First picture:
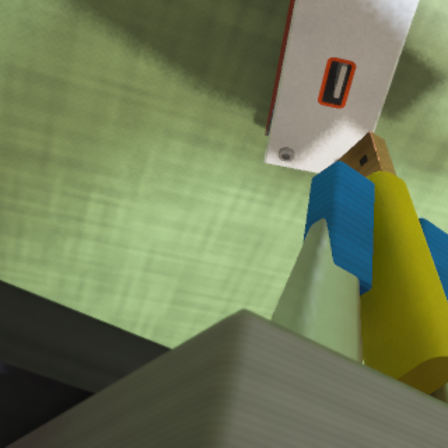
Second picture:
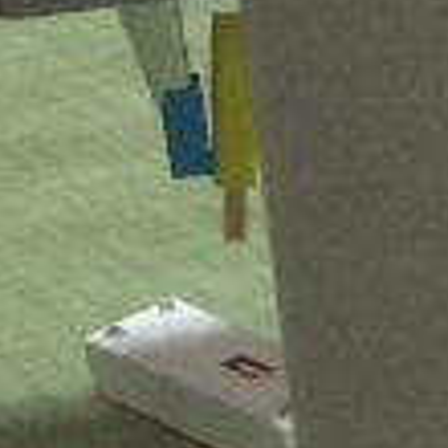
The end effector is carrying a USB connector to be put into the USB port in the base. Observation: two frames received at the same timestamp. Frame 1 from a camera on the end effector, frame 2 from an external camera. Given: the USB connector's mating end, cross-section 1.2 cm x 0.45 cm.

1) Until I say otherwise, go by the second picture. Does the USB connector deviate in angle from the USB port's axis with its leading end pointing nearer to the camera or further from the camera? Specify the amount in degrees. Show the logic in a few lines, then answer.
If it were straight, the USB connector would be seen about 69° from end-on
It's seen about 77° from end-on
Its back end leans 77 - 69 = 8° further from the camera, so its leading end points nearer to the camera
=> nearer, 8°
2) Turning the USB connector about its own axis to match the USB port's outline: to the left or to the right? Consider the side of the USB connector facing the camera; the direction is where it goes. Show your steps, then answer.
Across its leading end, its midline runs from (223, 237) to (244, 236)
Matched to the USB port, that would run from (225, 238) to (242, 235)
So it's rolled about 30° to the left
=> right
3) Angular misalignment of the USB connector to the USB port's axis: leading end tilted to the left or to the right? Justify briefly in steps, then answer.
Leading end at (233, 236)
30 mm back along its center line: (233, 97)
If it were straight, that would be at (208, 104)
The difference has a component of 25.5 px to the right
At about 4.73 px/mm, that's 25.5 / 4.73 = 5.4 mm
Its back end leans asin(5.4 / 30) = 10° that way, so its leading end points to the left
=> left
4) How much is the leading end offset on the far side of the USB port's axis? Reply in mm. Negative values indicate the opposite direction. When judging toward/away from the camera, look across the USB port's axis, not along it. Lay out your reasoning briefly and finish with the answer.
The second picture: leading end at (233, 236), USB port at (247, 367)
The first picture: leading end at (356, 153), USB port at (336, 83)
Let g be the gap along the axis, d the offset away from the second picture's camera, and s the offset to the right in the second picture
s ≈ 2.3 mm
In the second picture it looks 28.2 mm out along the axis: 0.91 g + 0.41 d = 28.2
In the first picture it looks 13.5 mm out along the axis: 0.57 g - 0.64 d + 0.52 s = 13.5
Solving: g = 28.3 mm, d = 6.0 mm
=> 6.0
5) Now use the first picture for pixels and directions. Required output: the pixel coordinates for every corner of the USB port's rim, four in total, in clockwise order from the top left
(331, 60), (352, 64), (341, 105), (321, 101)
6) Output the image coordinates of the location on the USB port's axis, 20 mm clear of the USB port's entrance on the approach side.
(330, 136)
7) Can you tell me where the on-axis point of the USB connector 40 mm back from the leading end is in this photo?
(407, 337)
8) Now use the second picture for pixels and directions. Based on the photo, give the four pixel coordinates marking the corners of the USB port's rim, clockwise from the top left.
(222, 364), (240, 356), (273, 370), (255, 379)
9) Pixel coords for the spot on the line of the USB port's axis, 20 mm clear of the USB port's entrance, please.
(232, 284)
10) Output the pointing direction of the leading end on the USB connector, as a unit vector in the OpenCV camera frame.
[-0.03, 0.92, 0.39]
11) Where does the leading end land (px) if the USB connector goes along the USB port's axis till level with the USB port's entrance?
(255, 354)
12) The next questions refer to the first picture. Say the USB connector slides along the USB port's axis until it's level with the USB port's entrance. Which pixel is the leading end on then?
(360, 75)
